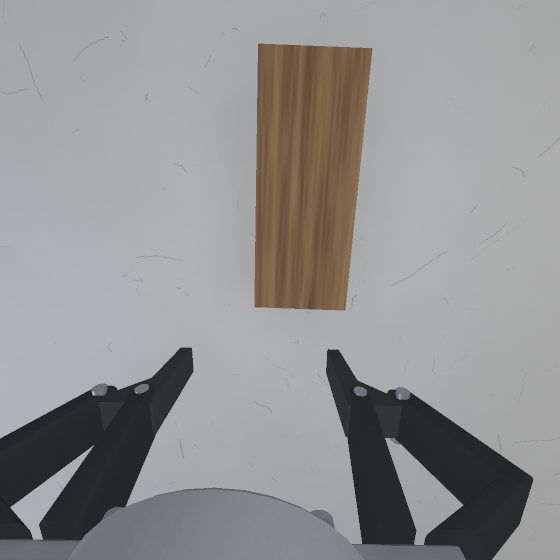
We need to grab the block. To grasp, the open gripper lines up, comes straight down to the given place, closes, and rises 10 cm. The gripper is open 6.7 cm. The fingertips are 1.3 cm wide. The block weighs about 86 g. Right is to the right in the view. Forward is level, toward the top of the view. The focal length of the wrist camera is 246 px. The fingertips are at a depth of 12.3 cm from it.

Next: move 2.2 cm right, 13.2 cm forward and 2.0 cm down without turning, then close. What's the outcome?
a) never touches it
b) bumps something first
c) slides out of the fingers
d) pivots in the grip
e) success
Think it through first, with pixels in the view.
Open fingertips: (232, 75) and (379, 77)
Their height above the table: 1.4 cm
Way in: clear.
The fingers overlap it by 1.5 cm from their tips.
Width at the pads: 4.4 cm
Once gripped, the pads press on it head-on.
Weight: about 86 g
Center of mass: (303, 195), 5.2 cm horizontally from the middle of where it's gripped
The pads can hold that.
Answer: e
